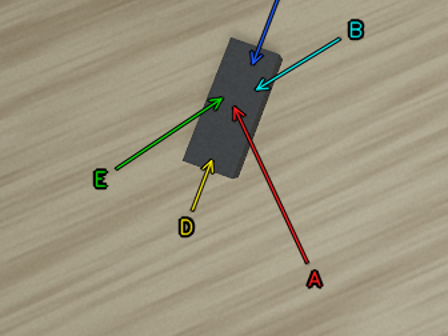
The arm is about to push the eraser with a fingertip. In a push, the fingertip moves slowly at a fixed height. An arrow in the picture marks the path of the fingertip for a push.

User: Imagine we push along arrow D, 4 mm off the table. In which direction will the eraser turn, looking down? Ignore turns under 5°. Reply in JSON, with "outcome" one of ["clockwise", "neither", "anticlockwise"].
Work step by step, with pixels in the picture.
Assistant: The push goes from [192, 210] to [211, 160].
In the picture, it goes mostly up.
The center of mass is at [234, 108].
The push's line passes through the center of mass.
Pushing up, through the center of mass, slides it with almost no turn.
Answer: {"outcome": "neither"}
